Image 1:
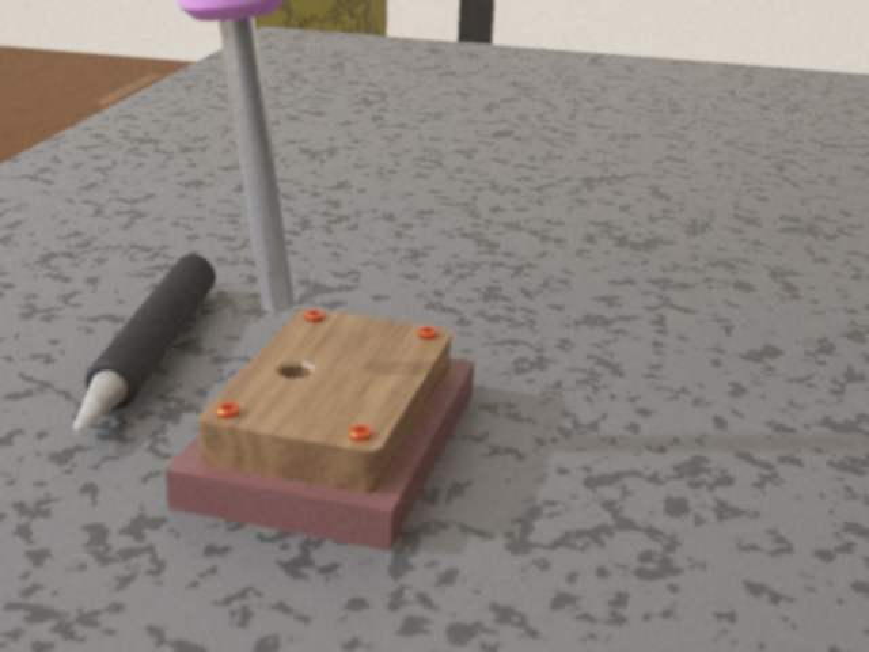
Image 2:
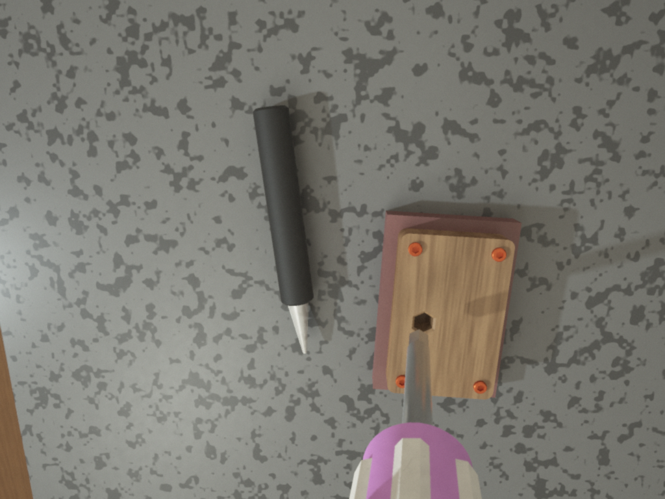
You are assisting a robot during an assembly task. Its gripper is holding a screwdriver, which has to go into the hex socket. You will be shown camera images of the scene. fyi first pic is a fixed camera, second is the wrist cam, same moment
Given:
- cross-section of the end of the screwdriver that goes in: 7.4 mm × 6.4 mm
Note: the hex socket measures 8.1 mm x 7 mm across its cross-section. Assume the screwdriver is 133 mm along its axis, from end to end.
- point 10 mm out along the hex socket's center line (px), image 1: [295, 330]
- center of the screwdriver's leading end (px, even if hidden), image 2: [418, 338]
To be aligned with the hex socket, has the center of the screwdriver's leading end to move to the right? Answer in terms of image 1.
yes
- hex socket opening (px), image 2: [423, 323]
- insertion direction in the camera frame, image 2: [0.04, -0.24, 0.97]
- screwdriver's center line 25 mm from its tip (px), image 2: [418, 372]
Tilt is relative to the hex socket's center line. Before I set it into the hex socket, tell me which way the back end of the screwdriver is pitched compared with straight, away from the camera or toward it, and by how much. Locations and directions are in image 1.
Away from the camera by 3°
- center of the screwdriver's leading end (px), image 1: [279, 308]
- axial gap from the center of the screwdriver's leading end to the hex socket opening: 0.015 m
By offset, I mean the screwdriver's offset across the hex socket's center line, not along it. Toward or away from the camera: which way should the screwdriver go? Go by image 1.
Toward the camera
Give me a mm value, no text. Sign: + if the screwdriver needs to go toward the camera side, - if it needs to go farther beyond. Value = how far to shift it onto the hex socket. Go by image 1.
2
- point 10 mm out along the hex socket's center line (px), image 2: [427, 334]
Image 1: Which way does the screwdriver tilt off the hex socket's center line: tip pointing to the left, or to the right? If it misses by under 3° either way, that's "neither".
right
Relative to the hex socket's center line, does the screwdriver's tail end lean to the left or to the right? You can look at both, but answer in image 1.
left
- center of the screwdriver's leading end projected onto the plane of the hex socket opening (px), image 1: [280, 366]
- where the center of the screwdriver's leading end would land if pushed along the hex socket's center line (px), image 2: [413, 322]
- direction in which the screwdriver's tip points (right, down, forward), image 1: [0.09, 0.92, 0.39]
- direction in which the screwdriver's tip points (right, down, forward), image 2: [0.17, -0.23, 0.96]
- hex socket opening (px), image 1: [295, 369]
